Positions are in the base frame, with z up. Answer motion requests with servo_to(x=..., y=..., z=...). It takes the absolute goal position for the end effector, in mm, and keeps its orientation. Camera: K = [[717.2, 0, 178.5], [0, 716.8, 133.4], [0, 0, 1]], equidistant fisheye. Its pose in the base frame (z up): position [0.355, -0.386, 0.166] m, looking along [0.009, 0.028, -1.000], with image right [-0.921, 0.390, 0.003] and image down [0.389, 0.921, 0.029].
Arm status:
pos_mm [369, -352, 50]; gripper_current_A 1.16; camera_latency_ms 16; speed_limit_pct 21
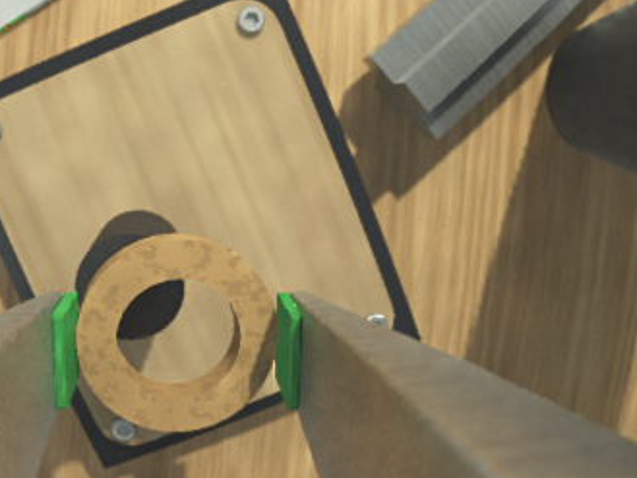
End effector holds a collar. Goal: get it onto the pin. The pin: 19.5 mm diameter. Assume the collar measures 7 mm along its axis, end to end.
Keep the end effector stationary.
servo_to(x=369, y=-352, z=50)
